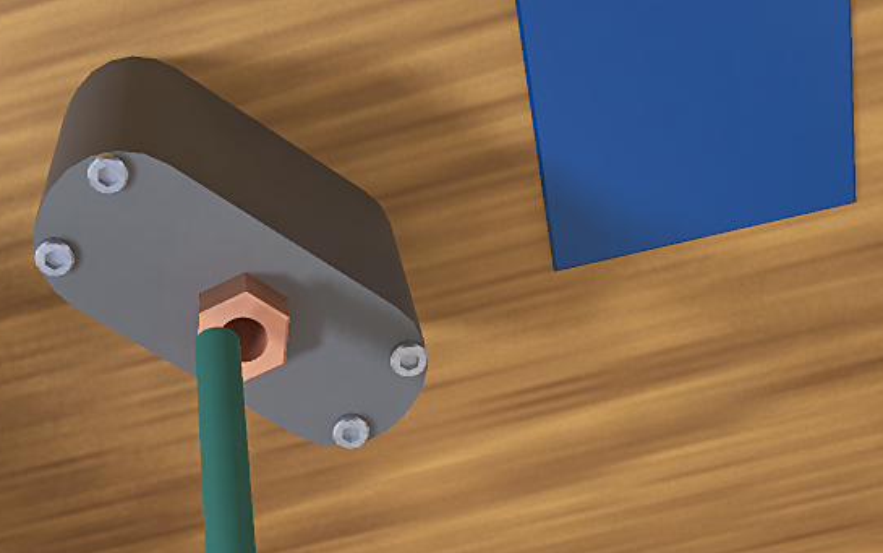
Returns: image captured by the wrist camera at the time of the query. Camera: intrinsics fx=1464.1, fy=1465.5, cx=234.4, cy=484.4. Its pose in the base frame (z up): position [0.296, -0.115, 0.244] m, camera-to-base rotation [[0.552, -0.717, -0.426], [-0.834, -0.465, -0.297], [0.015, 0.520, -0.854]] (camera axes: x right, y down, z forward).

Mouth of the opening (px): (242, 340)
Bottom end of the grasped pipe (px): (217, 342)
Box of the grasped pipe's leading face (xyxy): [194, 326, 239, 357]
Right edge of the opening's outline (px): (267, 339)
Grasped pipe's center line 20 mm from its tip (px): (224, 458)
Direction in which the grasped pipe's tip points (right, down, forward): [-0.05, -0.80, 0.60]
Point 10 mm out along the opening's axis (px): (244, 371)
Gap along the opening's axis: 9.5 mm
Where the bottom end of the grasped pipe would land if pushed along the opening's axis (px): (216, 313)
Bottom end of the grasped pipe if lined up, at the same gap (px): (244, 370)

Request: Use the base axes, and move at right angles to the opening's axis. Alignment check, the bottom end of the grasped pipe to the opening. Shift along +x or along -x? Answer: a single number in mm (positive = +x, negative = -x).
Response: -1.5

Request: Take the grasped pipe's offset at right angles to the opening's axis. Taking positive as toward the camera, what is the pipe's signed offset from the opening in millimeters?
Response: +4.3 mm

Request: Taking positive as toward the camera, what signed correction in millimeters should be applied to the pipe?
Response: -4.3 mm

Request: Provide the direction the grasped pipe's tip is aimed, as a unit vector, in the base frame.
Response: [0.28, 0.24, -0.93]

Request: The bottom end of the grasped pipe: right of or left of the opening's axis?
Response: Left

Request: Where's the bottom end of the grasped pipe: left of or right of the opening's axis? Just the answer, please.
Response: Left

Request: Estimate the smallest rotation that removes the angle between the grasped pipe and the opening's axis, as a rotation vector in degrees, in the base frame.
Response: [-14, 17, 0]

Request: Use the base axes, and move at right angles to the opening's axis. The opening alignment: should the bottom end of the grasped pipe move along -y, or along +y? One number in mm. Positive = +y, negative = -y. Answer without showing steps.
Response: -5.4

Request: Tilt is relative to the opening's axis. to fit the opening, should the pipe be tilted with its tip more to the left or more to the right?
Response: right

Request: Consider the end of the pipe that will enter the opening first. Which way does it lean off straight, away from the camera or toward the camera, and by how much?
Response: Toward the camera, 21.5°
